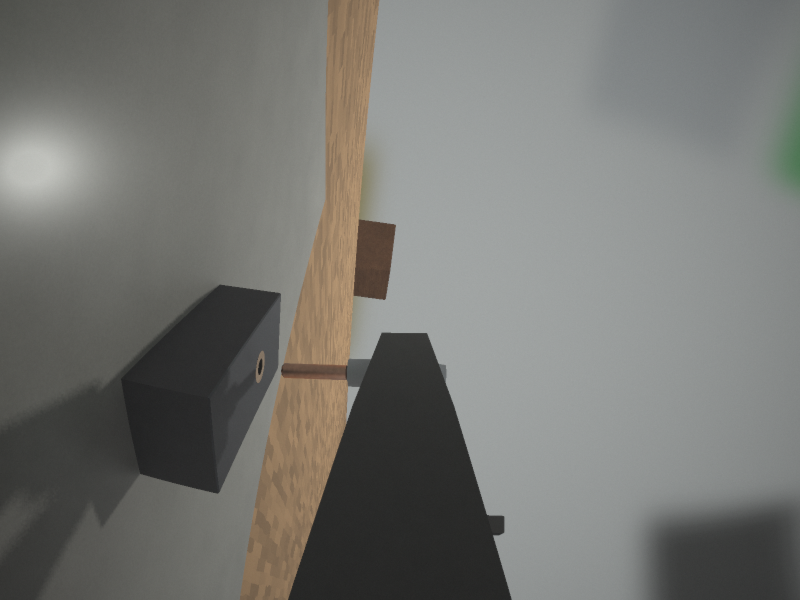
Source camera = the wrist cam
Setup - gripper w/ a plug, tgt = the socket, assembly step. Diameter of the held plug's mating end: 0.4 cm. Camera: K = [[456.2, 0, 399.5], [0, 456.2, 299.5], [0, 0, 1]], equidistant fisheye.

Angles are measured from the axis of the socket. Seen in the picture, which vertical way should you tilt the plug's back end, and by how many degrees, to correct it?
Down, 6°
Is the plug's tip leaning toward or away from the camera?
It's leaning away from the camera.
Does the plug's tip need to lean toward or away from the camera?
It needs to lean toward the camera.
